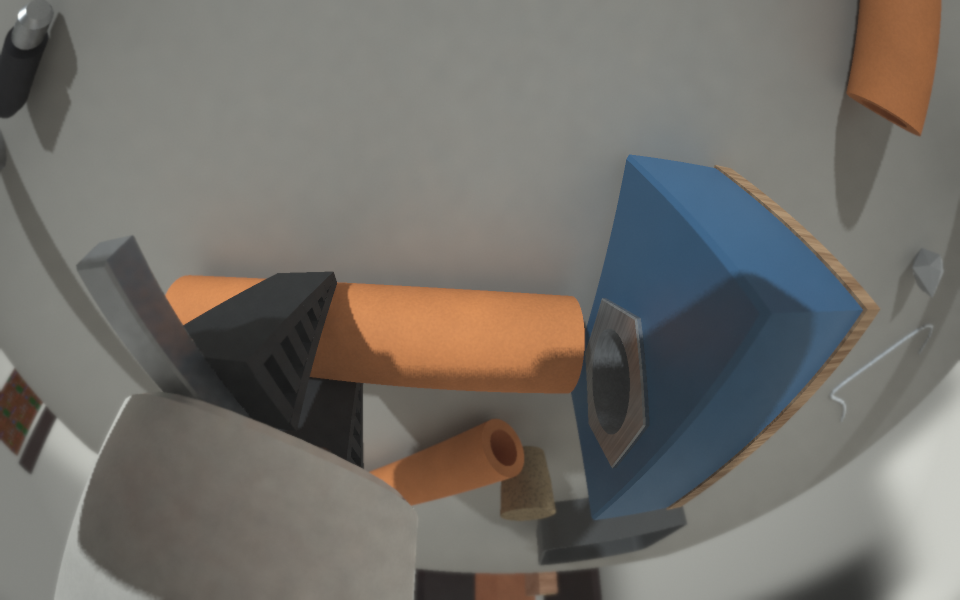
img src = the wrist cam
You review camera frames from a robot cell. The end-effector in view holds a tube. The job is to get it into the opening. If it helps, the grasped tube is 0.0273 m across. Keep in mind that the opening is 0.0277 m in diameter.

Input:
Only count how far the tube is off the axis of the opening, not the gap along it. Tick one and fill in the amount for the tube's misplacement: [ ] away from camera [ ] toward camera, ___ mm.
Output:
Away from camera, 9.0 mm
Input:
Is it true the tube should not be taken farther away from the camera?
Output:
Yes
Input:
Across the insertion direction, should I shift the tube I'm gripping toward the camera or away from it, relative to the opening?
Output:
I should shift it toward the camera.
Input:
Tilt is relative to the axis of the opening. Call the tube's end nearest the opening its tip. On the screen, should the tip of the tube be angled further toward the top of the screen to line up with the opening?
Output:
Yes
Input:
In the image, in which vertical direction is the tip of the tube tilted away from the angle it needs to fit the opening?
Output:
Down
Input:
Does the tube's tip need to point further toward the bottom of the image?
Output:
No
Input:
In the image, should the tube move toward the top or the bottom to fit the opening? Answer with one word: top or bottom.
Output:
bottom
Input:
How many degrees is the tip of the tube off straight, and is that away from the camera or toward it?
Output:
3°, away from the camera
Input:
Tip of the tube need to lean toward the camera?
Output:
Yes
